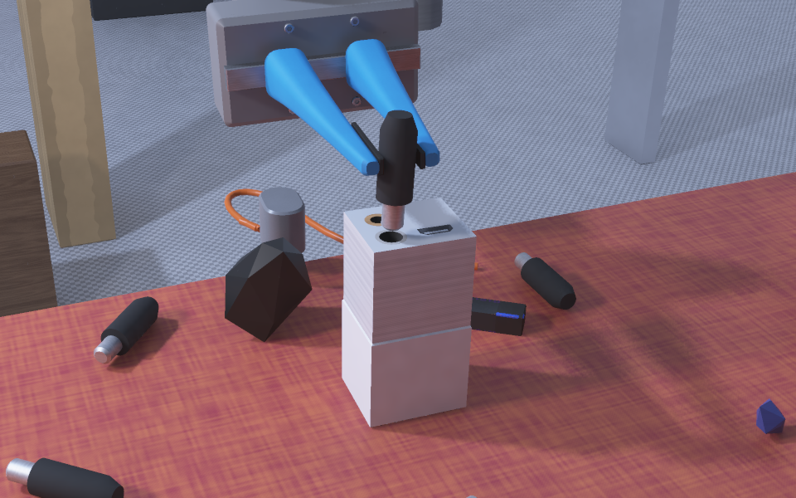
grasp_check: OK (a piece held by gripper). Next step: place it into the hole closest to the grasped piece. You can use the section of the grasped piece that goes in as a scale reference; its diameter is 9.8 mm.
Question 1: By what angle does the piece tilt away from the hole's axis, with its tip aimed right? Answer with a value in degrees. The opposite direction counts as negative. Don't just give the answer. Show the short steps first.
Tip at (392, 227)
50 mm back along its center line: (399, 118)
If it were straight, that would be at (395, 119)
The difference has a component of 4.7 px right
At about 2.42 px/mm, that's 4.7 / 2.42 = 1.9 mm
Its back end leans asin(1.9 / 50) = 2° that way, so its tip points left
=> -2
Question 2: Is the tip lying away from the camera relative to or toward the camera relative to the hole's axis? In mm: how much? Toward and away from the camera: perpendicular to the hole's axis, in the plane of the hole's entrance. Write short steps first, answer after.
Tip at (392, 227), hole at (391, 236)
Gap along the axis ≈ 5.2 mm
Pushed straight in, it lands at (391, 238)
Its miss has a component of 1.0 px toward the camera
Scale that way ≈ 1.07 px/mm
Offset = 1.0 / 1.07 = 0.9 mm
=> toward, 0.9 mm
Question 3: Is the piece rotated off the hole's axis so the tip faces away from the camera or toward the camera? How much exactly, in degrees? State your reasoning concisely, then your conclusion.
Tip at (392, 227)
50 mm back along its center line: (399, 118)
If it were straight, that would be at (395, 119)
The difference has a component of 1.1 px away from the camera
At about 0.9 px/mm, that's 1.1 / 0.9 = 1.2 mm
Its back end leans asin(1.2 / 50) = 1° that way, so its tip points toward the camera
=> toward, 1°
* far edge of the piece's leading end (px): (392, 224)
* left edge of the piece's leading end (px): (384, 226)
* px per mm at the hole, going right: 2.3
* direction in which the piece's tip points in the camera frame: [-0.07, 0.89, 0.46]
